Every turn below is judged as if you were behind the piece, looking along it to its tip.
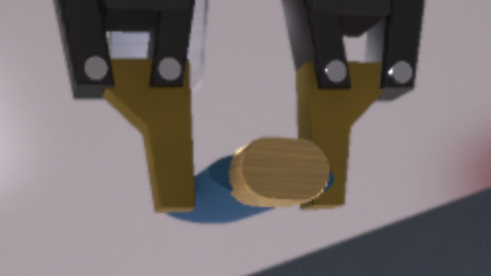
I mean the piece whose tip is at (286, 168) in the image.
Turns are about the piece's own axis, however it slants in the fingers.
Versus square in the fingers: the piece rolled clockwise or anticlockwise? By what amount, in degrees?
Anticlockwise, 4.5 degrees
